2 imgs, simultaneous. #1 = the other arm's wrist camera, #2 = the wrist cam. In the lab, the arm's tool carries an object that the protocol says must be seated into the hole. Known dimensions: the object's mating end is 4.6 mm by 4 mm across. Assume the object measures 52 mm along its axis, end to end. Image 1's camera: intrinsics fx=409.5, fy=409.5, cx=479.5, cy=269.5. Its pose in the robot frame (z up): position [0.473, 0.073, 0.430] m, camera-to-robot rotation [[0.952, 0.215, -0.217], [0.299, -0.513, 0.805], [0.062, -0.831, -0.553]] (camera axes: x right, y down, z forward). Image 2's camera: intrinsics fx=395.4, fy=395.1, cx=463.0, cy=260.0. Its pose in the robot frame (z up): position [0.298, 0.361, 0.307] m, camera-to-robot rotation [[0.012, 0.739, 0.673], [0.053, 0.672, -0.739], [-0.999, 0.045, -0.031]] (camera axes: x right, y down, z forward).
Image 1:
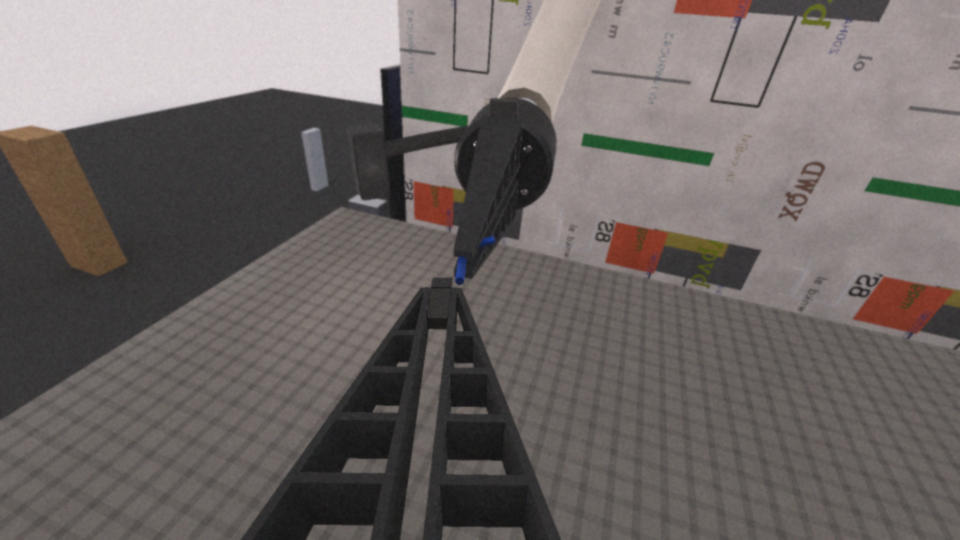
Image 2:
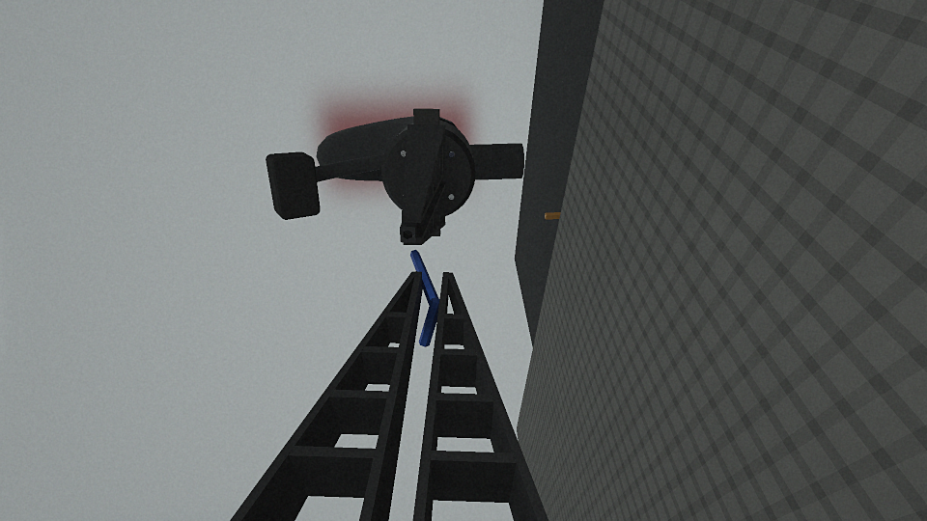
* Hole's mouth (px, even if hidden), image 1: (442, 284)
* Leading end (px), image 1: (459, 281)
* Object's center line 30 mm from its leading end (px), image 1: (462, 258)
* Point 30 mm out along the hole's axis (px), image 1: (447, 246)
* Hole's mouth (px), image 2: (407, 234)
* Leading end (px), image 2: (414, 253)
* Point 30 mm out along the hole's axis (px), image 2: (399, 260)
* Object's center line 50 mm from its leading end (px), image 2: (435, 305)
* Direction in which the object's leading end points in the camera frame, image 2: [-0.27, -0.41, 0.87]
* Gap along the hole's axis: 7.9 mm
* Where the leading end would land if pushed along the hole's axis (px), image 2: (416, 247)
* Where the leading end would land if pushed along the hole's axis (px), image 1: (458, 292)

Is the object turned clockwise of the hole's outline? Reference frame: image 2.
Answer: Yes.

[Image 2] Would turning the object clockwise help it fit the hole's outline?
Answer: No.

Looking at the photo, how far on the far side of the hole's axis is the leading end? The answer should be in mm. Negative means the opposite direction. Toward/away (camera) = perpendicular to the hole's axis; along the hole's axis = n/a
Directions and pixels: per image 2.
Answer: 5.3

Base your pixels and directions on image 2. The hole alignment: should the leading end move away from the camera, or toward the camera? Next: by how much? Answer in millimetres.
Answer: Toward, 5.3 mm

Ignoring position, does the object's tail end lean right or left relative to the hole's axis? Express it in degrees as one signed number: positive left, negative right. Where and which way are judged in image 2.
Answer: -14

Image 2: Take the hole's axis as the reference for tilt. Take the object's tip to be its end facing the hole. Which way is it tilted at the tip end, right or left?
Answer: left

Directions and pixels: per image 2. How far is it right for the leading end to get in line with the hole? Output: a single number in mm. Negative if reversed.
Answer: -5.7

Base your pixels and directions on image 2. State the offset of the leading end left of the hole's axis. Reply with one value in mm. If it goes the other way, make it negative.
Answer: -5.7

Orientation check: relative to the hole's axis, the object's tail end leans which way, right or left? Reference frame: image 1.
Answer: Right

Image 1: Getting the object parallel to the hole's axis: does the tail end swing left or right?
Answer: Left
